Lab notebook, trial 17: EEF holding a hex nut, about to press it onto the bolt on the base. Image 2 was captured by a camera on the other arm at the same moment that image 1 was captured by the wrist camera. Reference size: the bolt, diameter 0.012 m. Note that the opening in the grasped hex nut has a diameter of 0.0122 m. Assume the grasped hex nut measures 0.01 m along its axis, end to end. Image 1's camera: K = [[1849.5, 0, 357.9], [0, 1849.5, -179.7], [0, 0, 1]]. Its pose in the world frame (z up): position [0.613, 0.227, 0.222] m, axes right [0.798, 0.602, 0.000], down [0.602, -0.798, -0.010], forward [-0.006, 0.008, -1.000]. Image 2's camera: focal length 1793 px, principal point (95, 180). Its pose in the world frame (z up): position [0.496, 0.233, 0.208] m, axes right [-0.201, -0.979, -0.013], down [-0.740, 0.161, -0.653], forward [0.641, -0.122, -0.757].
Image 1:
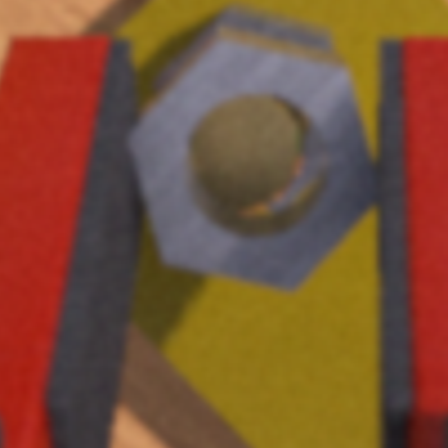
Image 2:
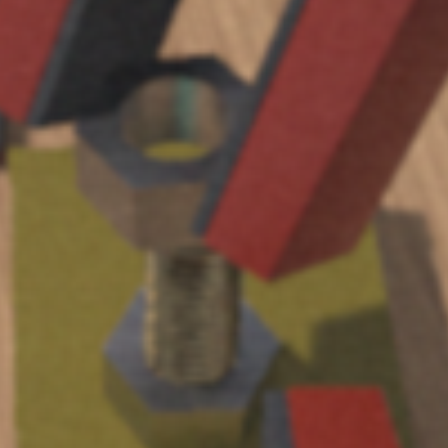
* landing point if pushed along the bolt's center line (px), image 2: (175, 214)
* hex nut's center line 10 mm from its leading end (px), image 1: (256, 165)
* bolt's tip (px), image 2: (197, 215)
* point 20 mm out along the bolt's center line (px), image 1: (222, 193)
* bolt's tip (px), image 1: (238, 152)
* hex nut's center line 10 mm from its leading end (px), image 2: (175, 119)
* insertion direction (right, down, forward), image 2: [0.01, 0.65, 0.76]
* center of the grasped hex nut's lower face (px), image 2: (176, 182)
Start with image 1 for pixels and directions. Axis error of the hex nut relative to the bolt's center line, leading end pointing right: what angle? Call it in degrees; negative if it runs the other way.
-2.9
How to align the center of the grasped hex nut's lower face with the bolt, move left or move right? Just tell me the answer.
left
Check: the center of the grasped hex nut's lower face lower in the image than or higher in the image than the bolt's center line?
higher
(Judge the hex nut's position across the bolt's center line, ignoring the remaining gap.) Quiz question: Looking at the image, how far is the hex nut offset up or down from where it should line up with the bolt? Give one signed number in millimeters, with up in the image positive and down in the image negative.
+2 mm
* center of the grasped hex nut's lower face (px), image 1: (256, 145)
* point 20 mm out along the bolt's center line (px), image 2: (203, 93)
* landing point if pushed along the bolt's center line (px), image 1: (260, 135)
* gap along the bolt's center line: 6 mm
